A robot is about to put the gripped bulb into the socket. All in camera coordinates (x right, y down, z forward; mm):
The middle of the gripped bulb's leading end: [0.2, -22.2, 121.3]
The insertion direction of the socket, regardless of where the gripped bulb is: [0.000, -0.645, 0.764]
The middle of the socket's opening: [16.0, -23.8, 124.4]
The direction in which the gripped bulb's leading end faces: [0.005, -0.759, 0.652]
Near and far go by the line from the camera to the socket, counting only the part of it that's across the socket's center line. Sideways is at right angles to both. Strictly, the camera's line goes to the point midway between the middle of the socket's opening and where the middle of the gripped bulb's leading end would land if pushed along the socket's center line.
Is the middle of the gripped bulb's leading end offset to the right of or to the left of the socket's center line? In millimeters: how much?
left, 15.6 mm

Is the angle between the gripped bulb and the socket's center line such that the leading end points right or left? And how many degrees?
right, 1.5°

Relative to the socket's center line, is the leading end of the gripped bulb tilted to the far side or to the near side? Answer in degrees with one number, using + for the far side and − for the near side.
-9.1

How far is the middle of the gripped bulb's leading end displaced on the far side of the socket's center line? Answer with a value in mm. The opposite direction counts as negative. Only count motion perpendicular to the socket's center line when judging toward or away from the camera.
-2.9
